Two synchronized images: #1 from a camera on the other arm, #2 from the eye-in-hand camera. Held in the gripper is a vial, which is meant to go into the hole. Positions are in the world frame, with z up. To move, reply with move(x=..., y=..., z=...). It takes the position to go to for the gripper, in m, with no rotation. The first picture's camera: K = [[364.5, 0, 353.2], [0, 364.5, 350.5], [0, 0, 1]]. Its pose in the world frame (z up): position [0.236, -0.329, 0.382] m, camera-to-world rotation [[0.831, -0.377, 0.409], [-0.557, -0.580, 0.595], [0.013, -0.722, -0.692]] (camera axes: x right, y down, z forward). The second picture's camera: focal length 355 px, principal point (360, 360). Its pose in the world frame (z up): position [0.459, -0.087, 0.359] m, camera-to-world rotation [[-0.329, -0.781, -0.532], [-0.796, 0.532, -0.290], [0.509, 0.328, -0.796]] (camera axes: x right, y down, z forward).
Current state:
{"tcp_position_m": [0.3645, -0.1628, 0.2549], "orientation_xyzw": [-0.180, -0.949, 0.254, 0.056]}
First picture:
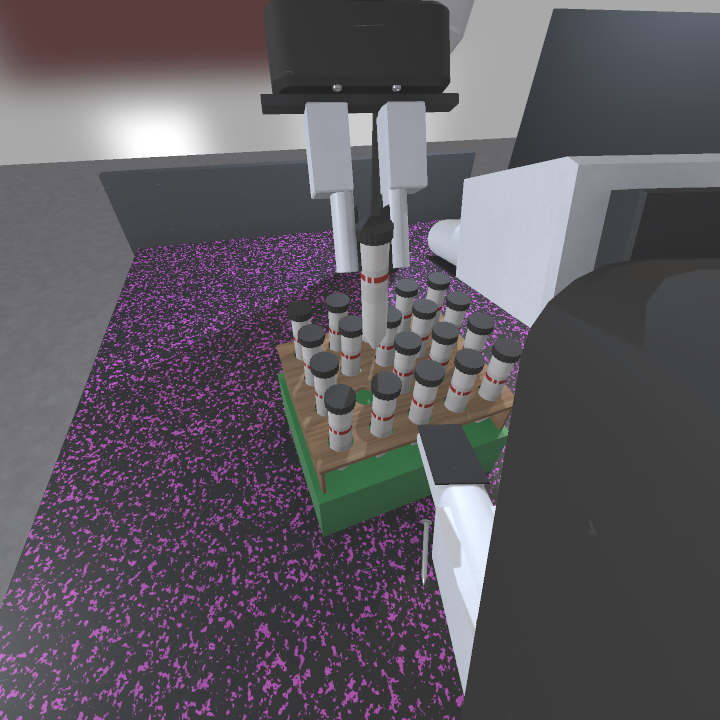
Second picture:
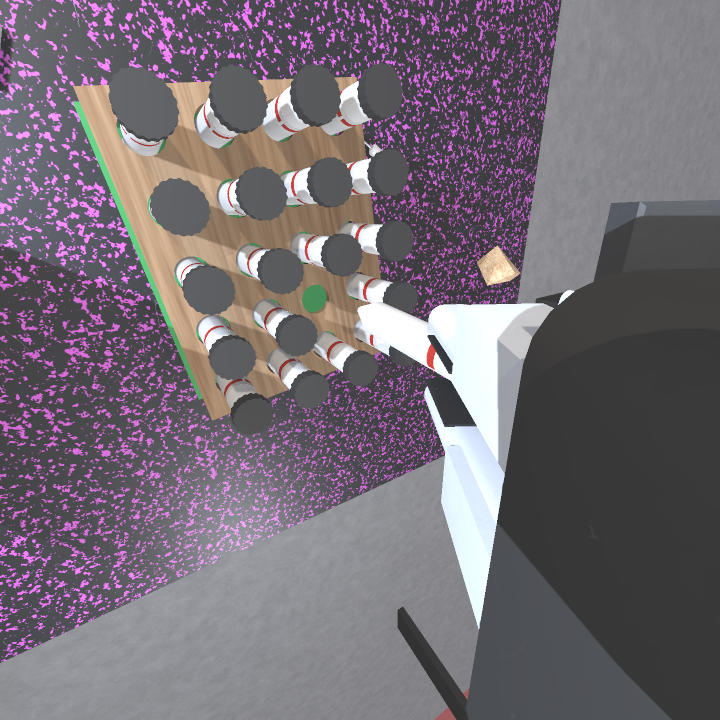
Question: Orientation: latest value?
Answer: [-0.180, -0.949, 0.254, 0.056]

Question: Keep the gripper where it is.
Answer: move(x=0.3645, y=-0.1628, z=0.2549)

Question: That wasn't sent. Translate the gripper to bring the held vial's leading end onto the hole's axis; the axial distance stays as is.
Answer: move(x=0.3602, y=-0.1593, z=0.2549)
